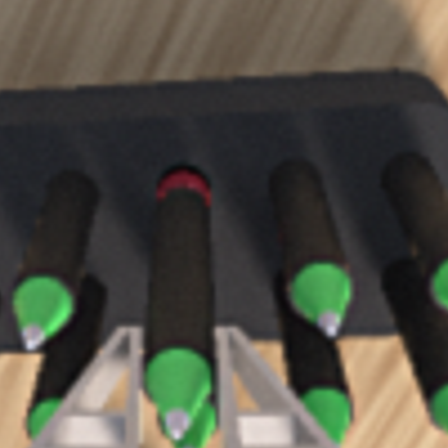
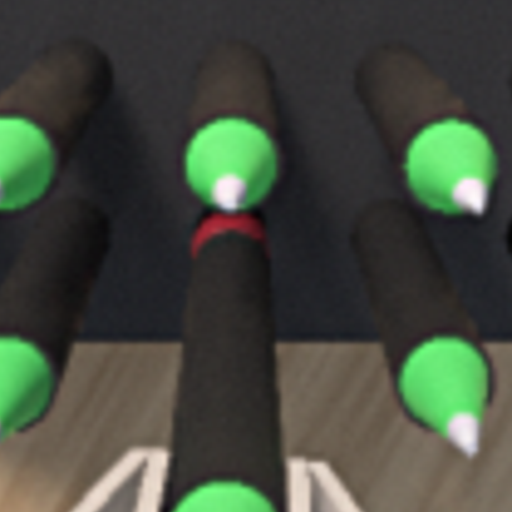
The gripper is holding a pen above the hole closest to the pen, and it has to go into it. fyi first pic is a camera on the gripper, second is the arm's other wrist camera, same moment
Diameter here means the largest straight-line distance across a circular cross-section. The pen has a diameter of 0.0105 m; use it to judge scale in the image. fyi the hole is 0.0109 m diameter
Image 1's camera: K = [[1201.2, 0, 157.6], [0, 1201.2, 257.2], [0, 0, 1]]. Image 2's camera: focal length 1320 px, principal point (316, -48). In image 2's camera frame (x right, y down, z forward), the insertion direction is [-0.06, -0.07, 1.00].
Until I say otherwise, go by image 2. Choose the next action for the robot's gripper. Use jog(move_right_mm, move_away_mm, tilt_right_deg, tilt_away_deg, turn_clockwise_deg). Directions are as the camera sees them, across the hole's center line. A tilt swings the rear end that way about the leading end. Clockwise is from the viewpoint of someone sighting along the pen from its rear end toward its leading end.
jog(0.0, -0.2, 0, 0, 0)
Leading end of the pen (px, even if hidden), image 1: (183, 196)
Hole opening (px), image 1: (183, 189)
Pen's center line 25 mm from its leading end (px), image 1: (182, 241)
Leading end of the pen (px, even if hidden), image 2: (231, 247)
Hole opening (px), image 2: (231, 236)
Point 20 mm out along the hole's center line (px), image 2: (230, 280)
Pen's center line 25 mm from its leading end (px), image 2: (229, 309)
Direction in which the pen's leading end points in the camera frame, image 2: [-0.06, -0.08, 1.00]
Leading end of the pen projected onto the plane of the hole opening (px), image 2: (231, 237)
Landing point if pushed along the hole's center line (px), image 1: (183, 188)
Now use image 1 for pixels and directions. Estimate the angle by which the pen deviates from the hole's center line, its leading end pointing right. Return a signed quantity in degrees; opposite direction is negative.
0
